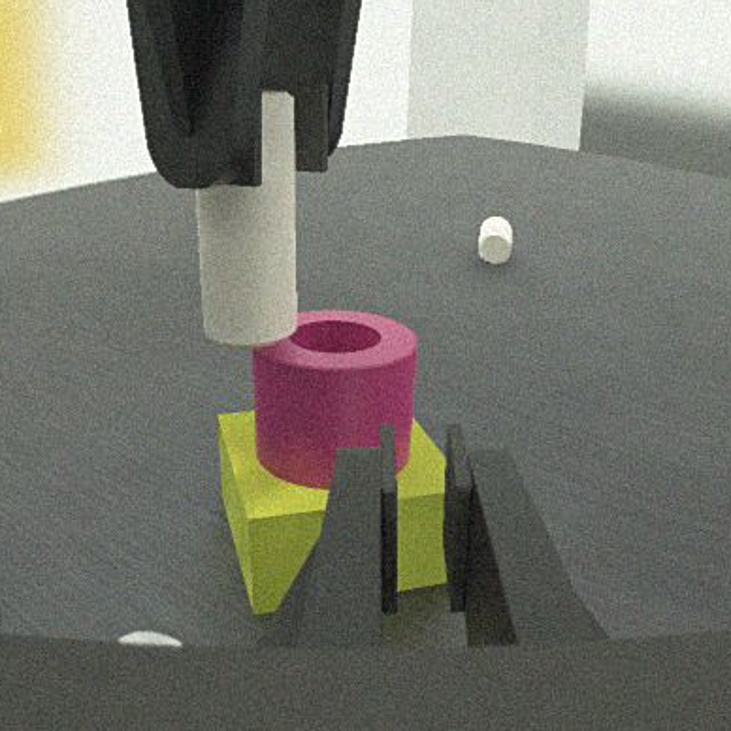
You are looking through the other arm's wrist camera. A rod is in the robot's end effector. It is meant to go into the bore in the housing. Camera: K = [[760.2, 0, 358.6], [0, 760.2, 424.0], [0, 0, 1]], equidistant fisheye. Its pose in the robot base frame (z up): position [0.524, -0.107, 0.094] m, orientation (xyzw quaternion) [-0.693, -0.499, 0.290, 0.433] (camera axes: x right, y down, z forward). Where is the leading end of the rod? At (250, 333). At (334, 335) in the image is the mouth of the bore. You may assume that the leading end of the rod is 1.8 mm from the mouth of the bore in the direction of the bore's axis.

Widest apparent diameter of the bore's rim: 93 px
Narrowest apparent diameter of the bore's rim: 33 px
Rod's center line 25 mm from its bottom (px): (245, 194)
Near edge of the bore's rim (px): (337, 353)
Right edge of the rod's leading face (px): (290, 332)
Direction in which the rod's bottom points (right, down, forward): [-0.01, 0.89, 0.46]
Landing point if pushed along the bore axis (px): (250, 342)
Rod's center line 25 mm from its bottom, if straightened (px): (248, 194)

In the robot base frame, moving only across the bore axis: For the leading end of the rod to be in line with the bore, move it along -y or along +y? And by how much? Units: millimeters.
+y, 15 mm

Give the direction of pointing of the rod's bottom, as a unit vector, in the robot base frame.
[0.00, 0.02, -1.00]

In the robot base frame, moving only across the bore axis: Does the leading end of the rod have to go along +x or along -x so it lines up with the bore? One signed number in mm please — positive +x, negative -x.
+1

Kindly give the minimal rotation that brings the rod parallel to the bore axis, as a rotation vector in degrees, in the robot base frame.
[-1, 0, 0]

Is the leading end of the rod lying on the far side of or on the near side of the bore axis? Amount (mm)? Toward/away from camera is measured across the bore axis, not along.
Near side, 3 mm

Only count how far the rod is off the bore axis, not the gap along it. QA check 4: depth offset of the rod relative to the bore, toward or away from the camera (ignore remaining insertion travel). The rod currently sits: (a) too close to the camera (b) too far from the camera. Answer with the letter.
a

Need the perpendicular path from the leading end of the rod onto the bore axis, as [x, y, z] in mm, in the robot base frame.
[0.9, 15.5, 0.0]

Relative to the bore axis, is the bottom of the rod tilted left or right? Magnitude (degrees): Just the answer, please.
Right, 1°
